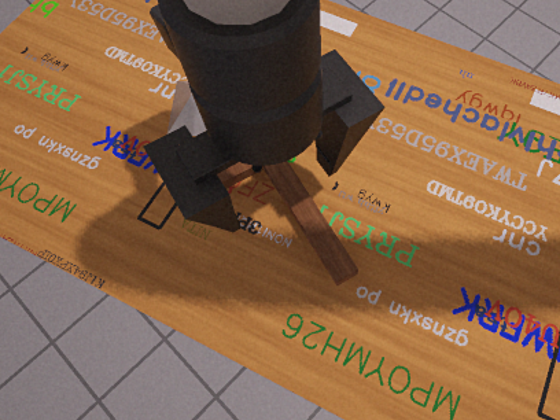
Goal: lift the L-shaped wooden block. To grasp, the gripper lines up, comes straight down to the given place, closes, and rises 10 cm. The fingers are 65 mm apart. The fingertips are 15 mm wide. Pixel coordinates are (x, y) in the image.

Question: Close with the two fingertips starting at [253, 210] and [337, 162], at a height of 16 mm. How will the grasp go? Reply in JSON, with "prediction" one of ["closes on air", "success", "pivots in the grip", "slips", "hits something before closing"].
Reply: {"prediction": "closes on air"}
